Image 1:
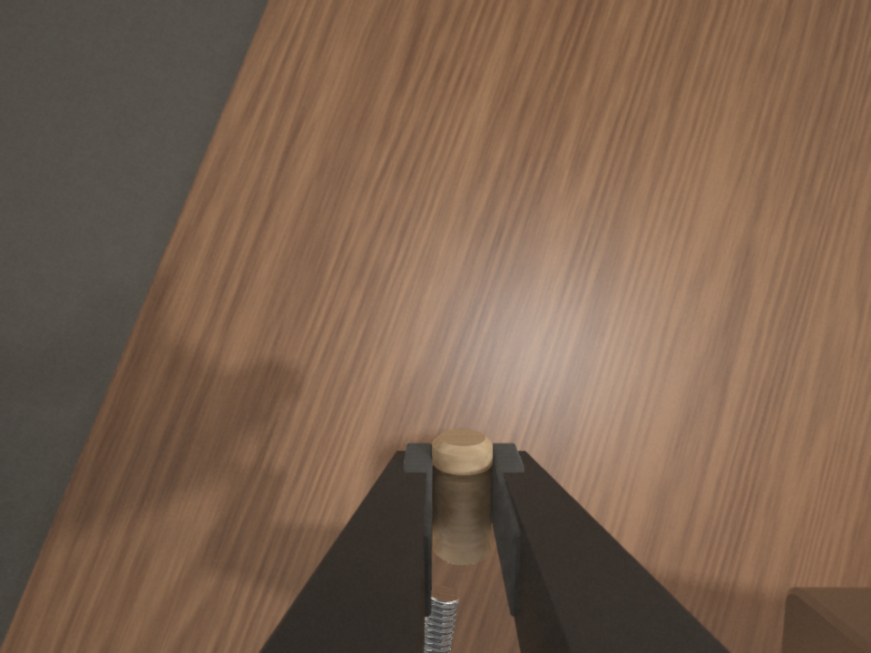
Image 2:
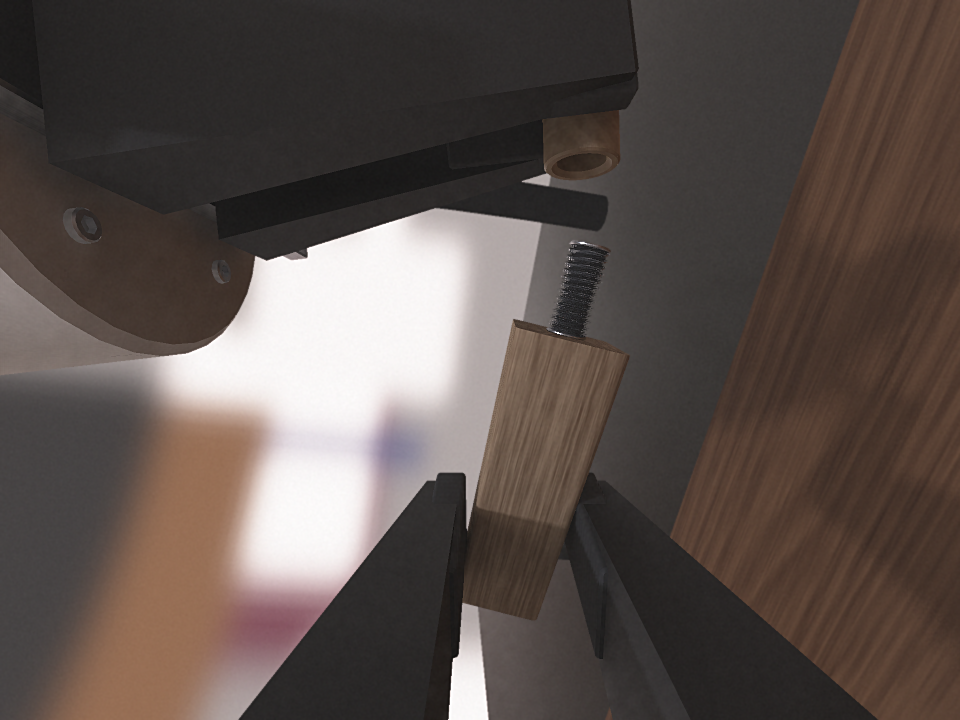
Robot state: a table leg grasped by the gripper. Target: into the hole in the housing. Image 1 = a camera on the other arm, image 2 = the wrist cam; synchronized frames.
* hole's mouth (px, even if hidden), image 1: (461, 546)
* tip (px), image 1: (443, 593)
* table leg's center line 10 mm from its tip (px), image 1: (436, 640)
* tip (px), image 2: (590, 245)
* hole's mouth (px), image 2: (581, 166)
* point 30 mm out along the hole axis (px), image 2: (585, 335)
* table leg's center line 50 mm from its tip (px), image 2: (523, 489)
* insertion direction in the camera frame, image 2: [-0.02, -1.00, 0.01]
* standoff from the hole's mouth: 0.0131 m
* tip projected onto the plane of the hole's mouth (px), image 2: (588, 175)
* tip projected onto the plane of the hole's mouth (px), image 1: (443, 540)
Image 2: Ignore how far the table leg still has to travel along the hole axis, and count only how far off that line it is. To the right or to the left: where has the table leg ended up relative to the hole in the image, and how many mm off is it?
To the right, 1.3 mm
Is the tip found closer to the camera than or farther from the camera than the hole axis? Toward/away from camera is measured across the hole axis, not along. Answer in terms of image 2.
farther
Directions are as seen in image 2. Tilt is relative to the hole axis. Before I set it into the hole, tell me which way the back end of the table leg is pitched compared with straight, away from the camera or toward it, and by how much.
Away from the camera by 6.4°
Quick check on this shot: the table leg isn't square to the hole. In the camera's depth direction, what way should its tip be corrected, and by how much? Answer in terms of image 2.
Away from the camera, 6.4°
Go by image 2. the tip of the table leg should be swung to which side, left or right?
left
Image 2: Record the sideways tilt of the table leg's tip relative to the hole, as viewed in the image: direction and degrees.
Right, 17.0°
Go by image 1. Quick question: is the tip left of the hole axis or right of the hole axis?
left
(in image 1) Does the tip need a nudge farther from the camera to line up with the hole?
no
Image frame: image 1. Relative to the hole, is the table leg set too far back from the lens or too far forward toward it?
Too far back from the lens, 2.0 mm.
